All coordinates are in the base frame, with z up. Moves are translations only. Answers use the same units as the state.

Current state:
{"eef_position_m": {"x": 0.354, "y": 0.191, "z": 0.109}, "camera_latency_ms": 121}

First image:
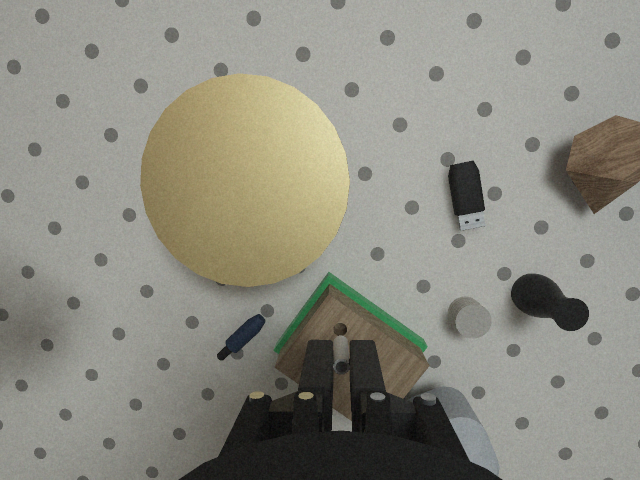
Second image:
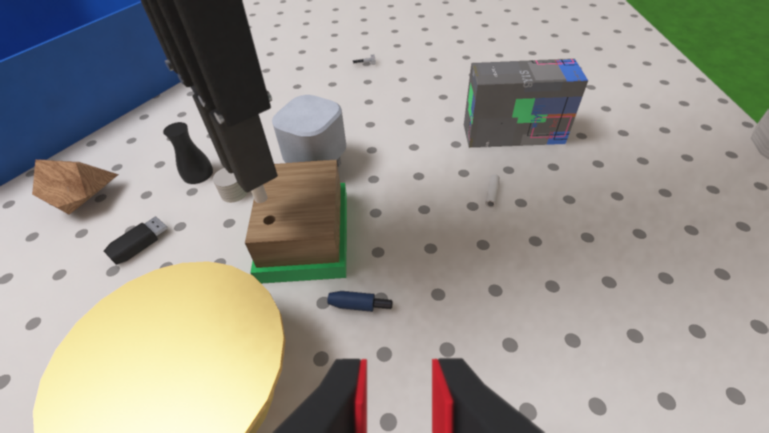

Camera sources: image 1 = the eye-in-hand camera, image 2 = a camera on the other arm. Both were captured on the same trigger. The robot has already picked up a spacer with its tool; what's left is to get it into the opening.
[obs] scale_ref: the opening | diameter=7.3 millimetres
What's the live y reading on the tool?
0.191

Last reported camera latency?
121 ms
